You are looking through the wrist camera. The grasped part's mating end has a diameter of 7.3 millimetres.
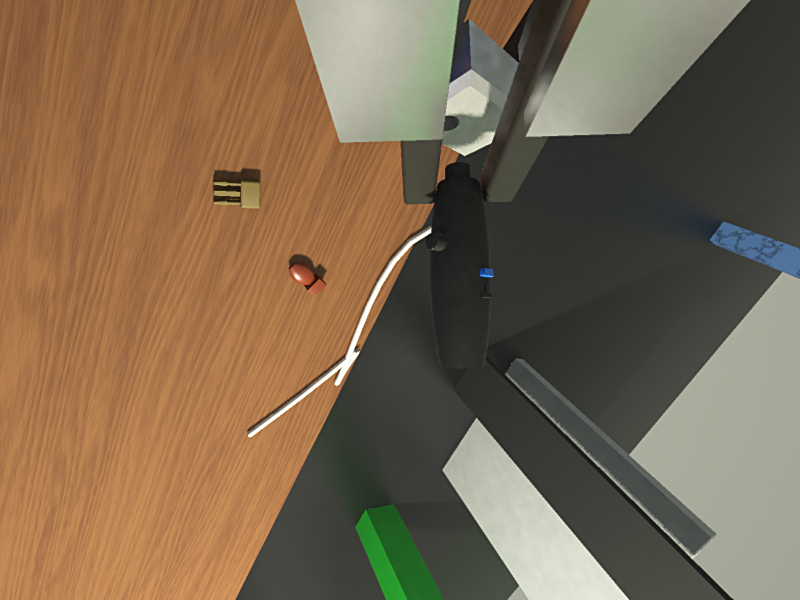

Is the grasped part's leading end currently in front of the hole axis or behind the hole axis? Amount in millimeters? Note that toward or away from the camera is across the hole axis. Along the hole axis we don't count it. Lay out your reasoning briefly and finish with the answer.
Tip at (457, 167), hole at (445, 123)
Gap along the axis ≈ 12.0 mm
Pushed straight in, it lands at (456, 128)
Its miss has a component of 5.8 px away from the viewer
Scale that way ≈ 1.98 px/mm
Offset = 5.8 / 1.98 = 2.9 mm
So: Behind, 2.9 mm

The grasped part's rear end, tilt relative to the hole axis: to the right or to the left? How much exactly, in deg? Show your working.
Tip at (457, 167)
50 mm back along its center line: (461, 343)
If it were straight, that would be at (465, 343)
The difference has a component of 3.4 px to the left
At about 3.75 px/mm, that's 3.4 / 3.75 = 0.9 mm
Its rear end leans asin(0.9 / 50) = 1° that way, so its tip points to the right
So: Left, 1 degree

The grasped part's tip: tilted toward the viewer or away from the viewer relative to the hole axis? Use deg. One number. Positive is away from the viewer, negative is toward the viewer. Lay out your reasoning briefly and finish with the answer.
If it were straight, the grasped part would be seen about 63° from end-on
It's seen about 67° from end-on
Its rear end leans 67 - 63 = 4° away from the viewer, so its tip points toward the viewer
So: -4
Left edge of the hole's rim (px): (432, 124)
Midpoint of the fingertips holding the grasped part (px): (457, 190)
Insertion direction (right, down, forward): [-0.02, -0.99, 0.16]
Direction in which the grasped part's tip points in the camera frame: [-0.01, -1.00, 0.09]
